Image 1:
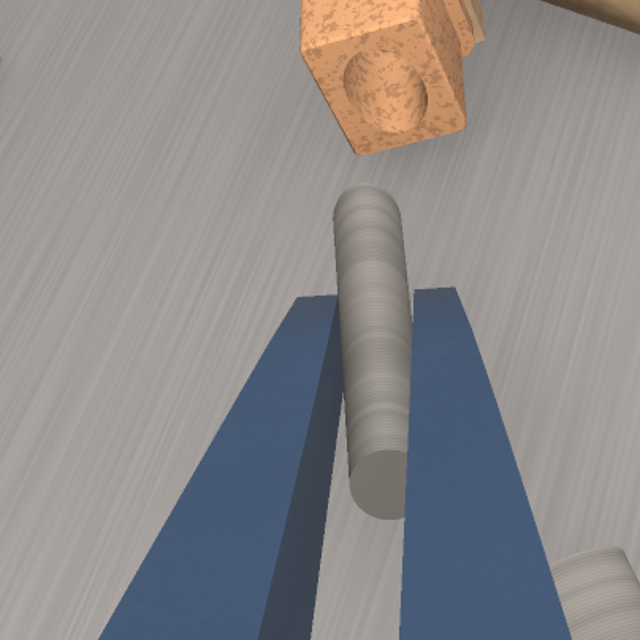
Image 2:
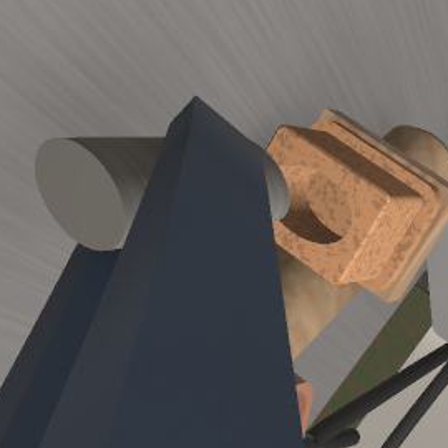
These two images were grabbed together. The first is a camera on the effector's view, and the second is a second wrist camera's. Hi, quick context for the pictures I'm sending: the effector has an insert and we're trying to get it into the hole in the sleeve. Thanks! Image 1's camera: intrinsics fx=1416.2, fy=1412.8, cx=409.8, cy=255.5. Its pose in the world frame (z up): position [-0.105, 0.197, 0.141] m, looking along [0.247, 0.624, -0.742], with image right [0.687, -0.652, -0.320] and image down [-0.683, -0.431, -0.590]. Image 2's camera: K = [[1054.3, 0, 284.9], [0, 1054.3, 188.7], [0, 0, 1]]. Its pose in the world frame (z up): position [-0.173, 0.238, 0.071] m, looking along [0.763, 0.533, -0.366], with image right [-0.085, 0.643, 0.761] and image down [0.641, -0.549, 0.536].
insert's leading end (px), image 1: [367, 221]
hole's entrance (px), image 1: [385, 91]
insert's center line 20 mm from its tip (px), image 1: [377, 346]
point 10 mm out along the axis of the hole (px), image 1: [387, 145]
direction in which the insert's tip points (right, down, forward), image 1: [-0.08, -0.75, 0.66]
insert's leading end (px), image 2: [252, 178]
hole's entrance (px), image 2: [308, 203]
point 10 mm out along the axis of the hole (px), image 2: [280, 203]
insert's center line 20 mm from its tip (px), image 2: [175, 185]
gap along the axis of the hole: 21 mm
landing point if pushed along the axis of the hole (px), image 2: [313, 182]
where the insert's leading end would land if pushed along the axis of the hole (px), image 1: [365, 103]

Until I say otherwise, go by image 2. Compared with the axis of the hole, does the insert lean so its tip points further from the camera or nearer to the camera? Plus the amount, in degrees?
1° nearer

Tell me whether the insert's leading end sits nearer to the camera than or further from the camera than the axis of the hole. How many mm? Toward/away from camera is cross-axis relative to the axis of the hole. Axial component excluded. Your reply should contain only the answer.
1 mm nearer

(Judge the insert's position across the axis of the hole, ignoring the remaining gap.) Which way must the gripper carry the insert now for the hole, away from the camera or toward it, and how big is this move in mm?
Away from the camera, 1 mm.

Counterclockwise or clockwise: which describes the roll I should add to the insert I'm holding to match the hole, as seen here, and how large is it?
Counterclockwise, 15°.

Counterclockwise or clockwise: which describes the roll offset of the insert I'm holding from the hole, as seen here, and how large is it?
Clockwise, 15°.

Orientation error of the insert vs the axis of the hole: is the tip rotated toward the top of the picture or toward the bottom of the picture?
up

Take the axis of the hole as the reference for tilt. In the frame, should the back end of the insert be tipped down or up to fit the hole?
up

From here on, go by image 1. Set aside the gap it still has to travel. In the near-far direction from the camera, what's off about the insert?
It's too far from the camera.

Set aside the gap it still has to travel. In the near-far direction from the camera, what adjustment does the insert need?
Move it nearer the camera.
